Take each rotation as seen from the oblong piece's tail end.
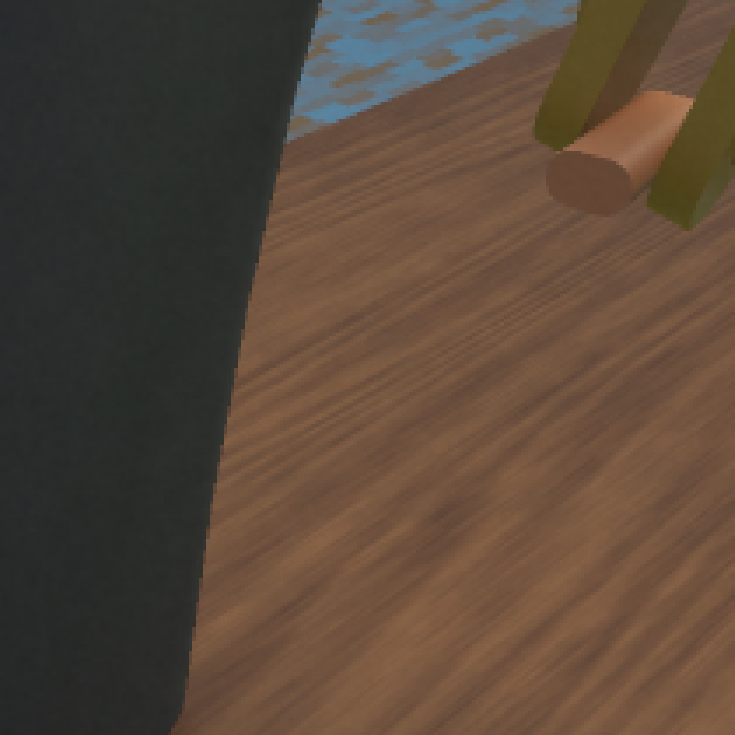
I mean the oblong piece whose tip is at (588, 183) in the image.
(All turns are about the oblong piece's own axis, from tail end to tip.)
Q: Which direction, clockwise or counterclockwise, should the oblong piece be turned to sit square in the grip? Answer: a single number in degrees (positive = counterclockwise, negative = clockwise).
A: 17.3
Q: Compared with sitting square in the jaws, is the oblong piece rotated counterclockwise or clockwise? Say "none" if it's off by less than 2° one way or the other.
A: Clockwise
